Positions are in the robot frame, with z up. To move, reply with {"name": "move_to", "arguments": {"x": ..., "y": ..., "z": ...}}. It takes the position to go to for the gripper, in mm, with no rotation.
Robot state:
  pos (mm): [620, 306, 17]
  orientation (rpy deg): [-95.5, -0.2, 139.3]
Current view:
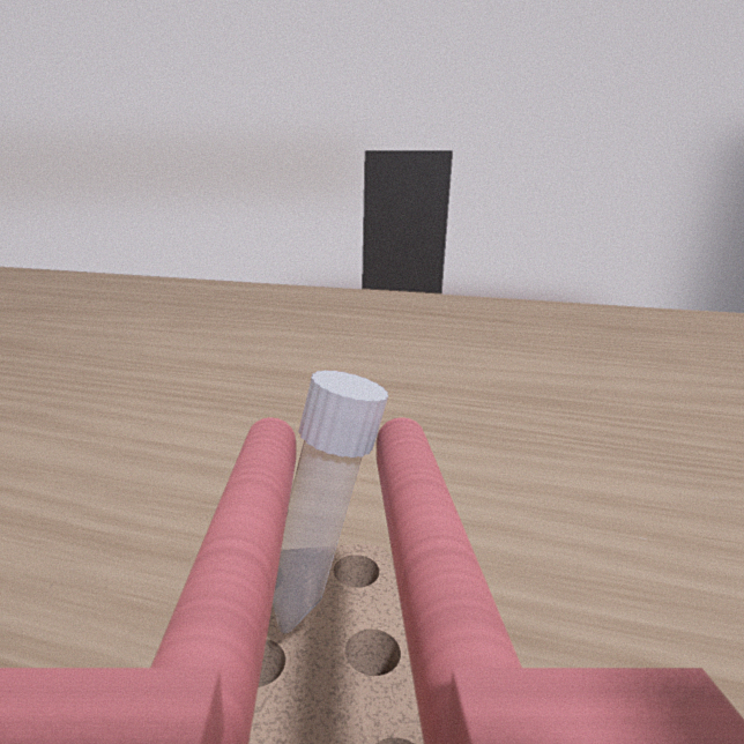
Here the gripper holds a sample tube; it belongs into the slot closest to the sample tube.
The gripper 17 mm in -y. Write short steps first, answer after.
Now at [620, 306, 17]
Move by [0, -17, 0]
x: 620 + 0 = 620
y: 306 - 17 = 289
z: 17 + 0 = 17
Answer: {"name": "move_to", "arguments": {"x": 620, "y": 289, "z": 17}}
